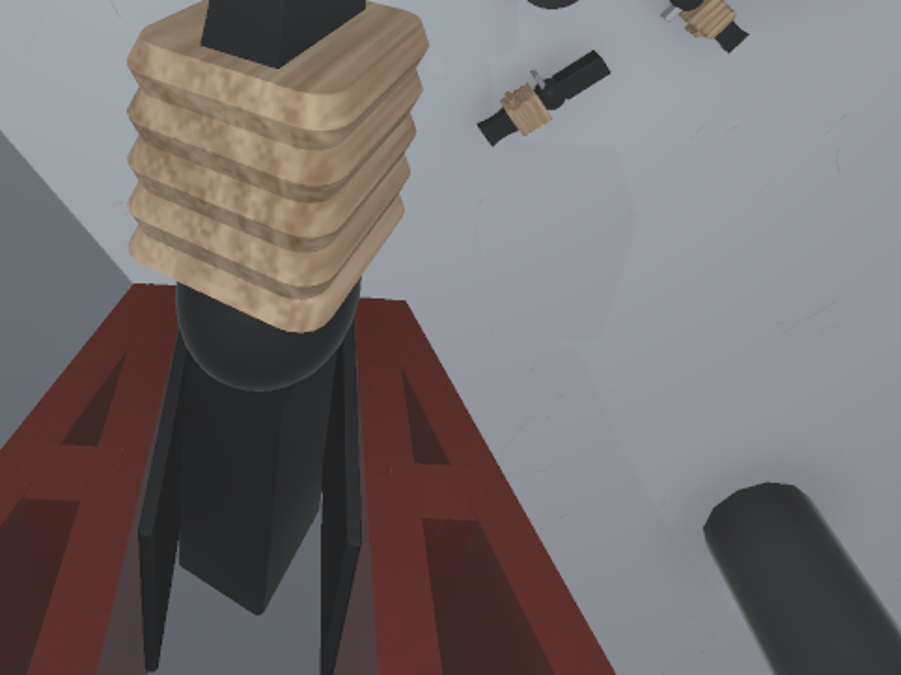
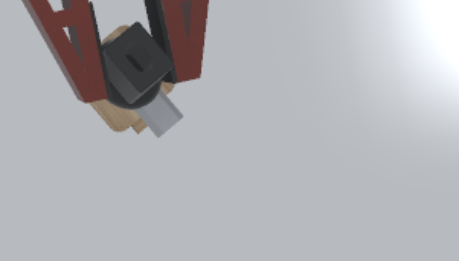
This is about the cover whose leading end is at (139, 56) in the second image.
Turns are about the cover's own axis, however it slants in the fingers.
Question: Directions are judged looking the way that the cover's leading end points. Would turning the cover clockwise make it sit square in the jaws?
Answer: no
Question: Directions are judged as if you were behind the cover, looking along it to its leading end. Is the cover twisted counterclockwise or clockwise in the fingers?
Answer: clockwise
